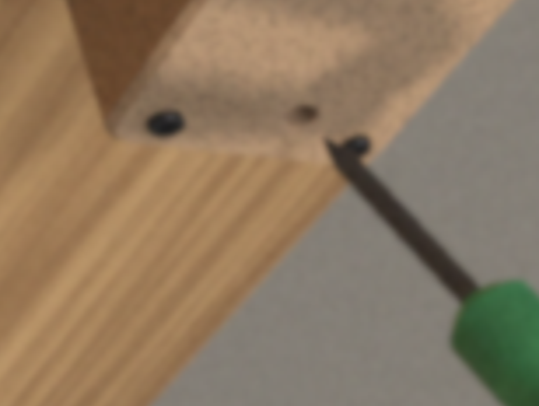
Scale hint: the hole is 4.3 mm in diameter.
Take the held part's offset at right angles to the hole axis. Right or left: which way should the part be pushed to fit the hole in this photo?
It should be pushed to the left.
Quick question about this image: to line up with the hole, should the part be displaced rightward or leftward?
It should be displaced leftward.
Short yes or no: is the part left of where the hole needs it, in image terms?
No
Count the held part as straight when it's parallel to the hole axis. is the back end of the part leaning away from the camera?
no
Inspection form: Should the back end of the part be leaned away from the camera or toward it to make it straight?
The back end should be leaned 5° away from the camera.
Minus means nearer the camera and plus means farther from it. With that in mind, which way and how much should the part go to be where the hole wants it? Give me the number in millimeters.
-1.4 mm
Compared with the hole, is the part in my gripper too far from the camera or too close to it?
It's too far from the camera.
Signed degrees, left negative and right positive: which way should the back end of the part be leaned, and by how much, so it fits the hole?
-16°
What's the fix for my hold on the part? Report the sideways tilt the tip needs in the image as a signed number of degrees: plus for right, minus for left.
16°
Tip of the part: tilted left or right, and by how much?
Left by 16°
